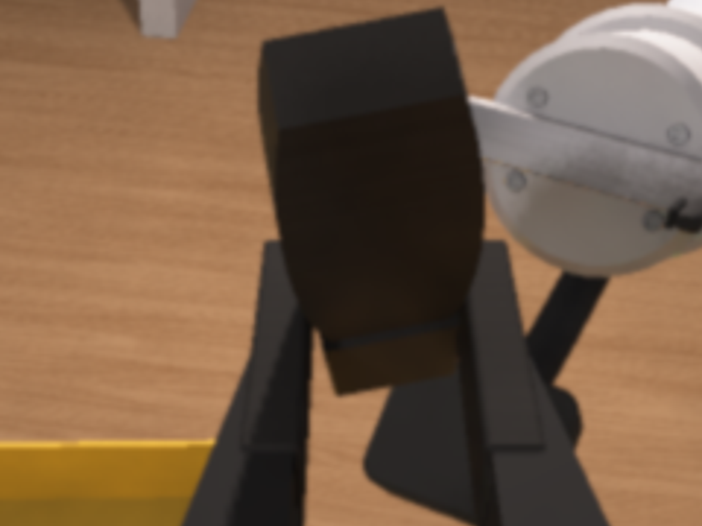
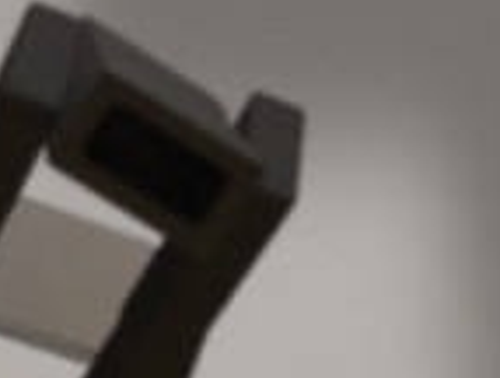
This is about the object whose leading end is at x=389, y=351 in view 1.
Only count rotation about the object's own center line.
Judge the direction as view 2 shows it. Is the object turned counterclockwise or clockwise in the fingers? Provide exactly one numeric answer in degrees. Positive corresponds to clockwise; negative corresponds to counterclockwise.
11

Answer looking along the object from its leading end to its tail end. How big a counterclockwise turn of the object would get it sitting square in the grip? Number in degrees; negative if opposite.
11

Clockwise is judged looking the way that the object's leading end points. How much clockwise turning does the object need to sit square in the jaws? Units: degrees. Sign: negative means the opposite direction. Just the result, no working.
11

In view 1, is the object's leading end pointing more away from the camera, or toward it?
Away
